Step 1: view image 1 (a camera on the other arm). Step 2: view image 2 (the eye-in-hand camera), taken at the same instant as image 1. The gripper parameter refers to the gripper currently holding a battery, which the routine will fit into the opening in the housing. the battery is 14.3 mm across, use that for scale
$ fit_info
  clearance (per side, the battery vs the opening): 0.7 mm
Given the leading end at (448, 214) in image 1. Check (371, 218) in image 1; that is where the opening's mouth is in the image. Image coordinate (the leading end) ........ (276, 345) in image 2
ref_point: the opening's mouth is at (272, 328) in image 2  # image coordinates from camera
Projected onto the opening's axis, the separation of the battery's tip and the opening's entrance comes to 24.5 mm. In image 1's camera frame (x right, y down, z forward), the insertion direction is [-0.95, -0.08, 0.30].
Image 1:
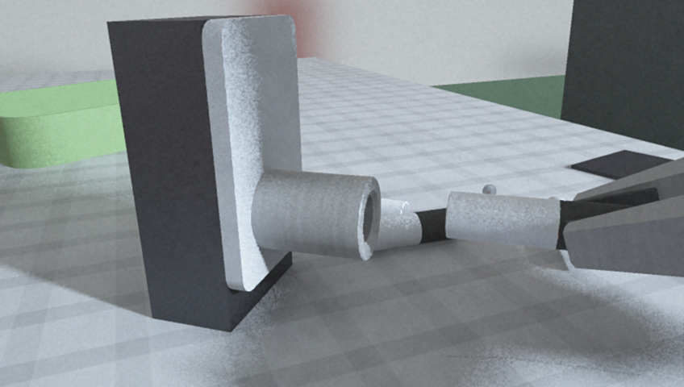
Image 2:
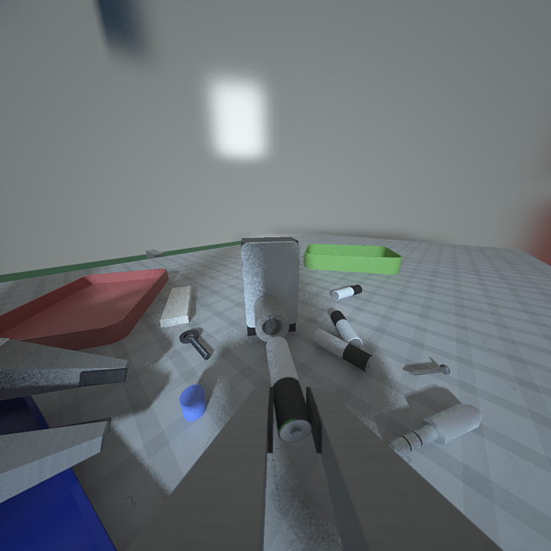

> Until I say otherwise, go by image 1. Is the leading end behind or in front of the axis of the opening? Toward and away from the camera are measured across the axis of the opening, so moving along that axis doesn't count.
in front

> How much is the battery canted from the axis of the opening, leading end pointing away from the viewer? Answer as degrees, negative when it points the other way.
0.0

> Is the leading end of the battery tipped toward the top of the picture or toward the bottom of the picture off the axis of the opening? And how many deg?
0.0°

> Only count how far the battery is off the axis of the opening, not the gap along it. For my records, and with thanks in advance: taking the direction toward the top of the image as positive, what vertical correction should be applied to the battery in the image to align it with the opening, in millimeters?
-3.7 mm

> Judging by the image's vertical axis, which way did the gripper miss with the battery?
Up
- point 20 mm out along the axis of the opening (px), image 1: (433, 225)
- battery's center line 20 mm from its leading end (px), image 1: (517, 220)
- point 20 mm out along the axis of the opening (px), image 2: (276, 345)
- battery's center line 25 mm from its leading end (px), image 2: (283, 377)
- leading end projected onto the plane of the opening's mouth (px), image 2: (271, 324)
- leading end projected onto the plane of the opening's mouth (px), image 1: (370, 206)
